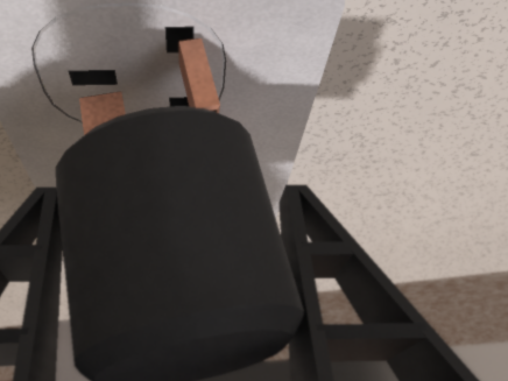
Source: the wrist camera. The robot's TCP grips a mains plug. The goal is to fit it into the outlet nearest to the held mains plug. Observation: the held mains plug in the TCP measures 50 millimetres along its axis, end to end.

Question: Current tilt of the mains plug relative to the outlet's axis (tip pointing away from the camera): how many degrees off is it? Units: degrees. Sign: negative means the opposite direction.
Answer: 1

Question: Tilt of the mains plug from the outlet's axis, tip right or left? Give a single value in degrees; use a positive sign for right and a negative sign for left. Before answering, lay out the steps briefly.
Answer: Tip at (139, 92)
50 mm back along its center line: (193, 362)
If it were straight, that would be at (132, 369)
The difference has a component of 60.1 px right
At about 6.67 px/mm, that's 60.1 / 6.67 = 9.0 mm
Its rear end leans asin(9.0 / 50) = 10° that way, so its tip points left
So: -10

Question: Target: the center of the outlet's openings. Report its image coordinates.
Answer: (131, 77)

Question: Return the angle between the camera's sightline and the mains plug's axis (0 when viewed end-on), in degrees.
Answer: 55

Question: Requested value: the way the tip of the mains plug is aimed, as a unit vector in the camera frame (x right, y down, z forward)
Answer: [-0.20, -0.84, 0.51]

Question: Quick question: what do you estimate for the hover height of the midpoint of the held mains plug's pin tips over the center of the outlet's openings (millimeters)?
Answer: 3.3

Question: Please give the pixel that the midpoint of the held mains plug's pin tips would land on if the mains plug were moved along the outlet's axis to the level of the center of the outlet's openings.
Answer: (140, 78)
